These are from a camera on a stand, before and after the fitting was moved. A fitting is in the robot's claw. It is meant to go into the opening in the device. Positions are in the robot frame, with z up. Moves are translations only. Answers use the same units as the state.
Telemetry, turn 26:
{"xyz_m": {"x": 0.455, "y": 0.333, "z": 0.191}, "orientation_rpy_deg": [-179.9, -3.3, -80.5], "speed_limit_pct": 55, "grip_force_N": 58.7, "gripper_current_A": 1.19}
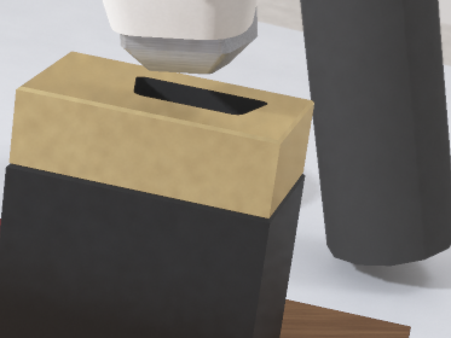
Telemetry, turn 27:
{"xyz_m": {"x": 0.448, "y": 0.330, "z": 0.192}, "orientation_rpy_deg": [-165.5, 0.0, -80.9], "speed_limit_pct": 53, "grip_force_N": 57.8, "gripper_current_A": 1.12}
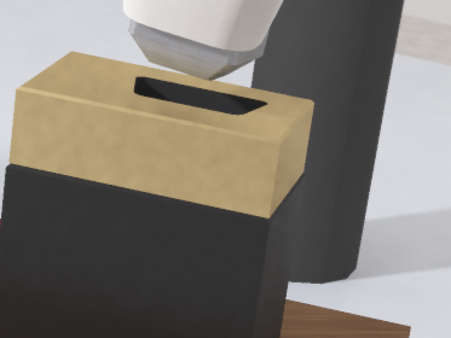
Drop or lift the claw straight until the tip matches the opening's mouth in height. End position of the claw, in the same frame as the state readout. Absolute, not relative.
{"x": 0.448, "y": 0.330, "z": 0.184}
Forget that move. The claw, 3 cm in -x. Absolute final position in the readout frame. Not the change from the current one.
{"x": 0.418, "y": 0.330, "z": 0.192}
